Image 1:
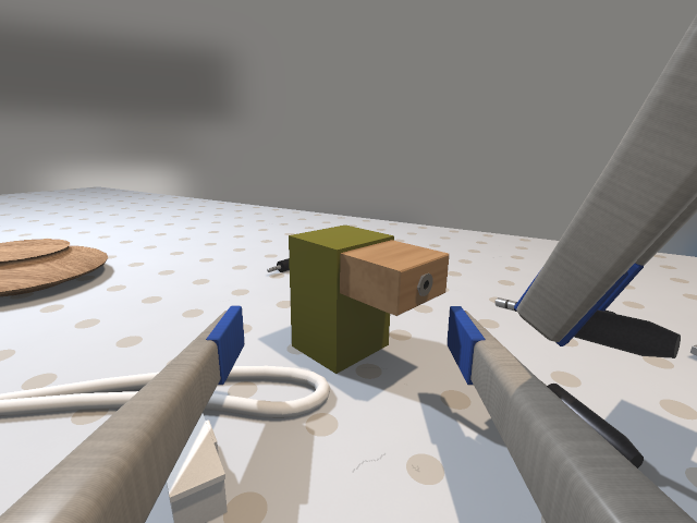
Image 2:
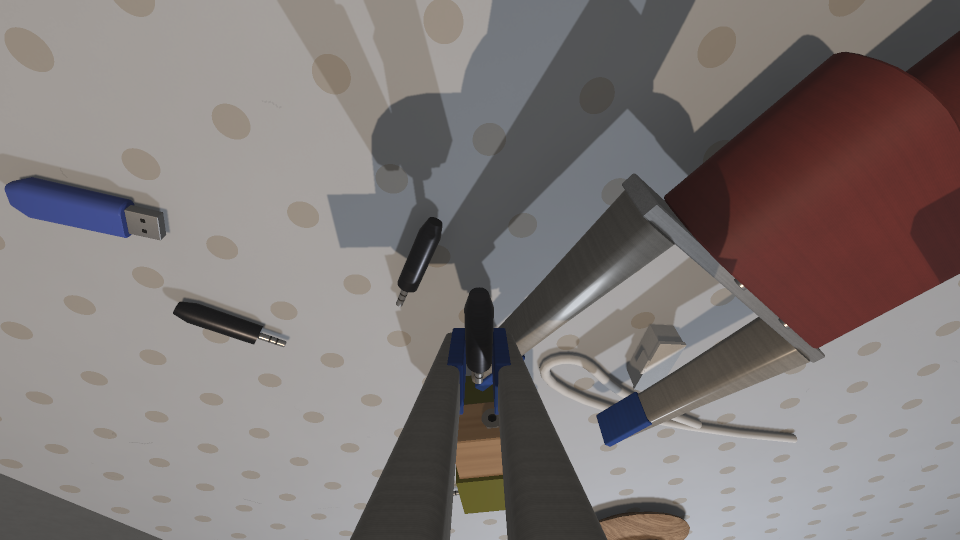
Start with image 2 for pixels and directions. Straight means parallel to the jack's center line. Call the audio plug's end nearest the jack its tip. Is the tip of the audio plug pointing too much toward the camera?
No
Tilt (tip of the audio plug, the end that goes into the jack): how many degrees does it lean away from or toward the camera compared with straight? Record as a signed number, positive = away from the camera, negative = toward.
6°
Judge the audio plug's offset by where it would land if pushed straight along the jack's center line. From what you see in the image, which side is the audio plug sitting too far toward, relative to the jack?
The left
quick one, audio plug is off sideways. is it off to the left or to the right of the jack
to the left
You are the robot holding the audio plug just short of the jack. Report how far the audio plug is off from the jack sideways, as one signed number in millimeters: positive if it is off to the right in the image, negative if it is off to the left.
-3.4 mm
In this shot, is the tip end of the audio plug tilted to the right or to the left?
It's tilted to the left.
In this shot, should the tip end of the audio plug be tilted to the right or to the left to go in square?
It should be tilted to the right.
